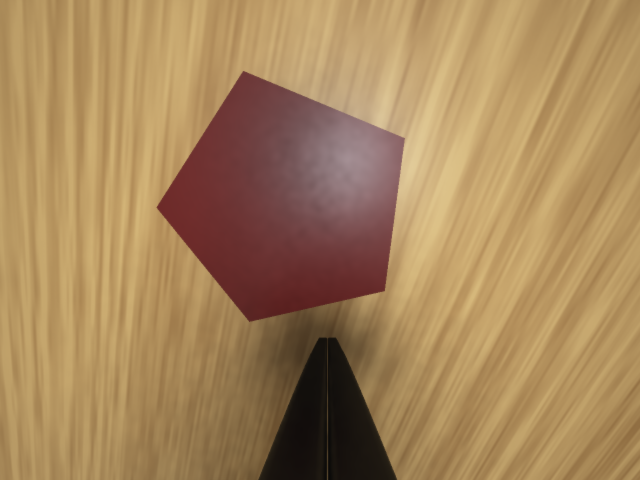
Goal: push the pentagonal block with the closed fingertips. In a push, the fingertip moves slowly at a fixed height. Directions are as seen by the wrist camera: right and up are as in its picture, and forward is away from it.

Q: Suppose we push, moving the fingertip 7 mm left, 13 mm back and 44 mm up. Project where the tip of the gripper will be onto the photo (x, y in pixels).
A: [313, 258]

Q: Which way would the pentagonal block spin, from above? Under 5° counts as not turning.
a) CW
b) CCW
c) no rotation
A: c
